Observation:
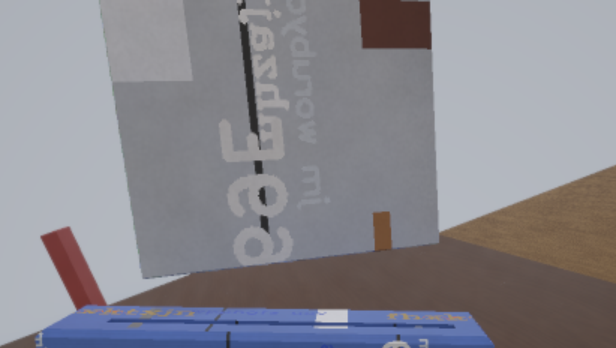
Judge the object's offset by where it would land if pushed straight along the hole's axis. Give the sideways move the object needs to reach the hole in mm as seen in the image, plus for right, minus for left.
-3.7 mm
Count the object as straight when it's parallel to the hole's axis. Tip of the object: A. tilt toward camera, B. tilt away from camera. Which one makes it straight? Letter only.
B
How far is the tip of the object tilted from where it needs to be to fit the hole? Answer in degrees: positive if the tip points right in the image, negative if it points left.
+5°
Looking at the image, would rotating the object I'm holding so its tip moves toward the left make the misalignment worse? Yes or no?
No
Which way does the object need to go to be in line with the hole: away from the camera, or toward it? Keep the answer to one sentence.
It needs to go toward the camera.
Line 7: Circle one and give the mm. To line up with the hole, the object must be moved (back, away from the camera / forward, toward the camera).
Forward, toward the camera, 9.4 mm
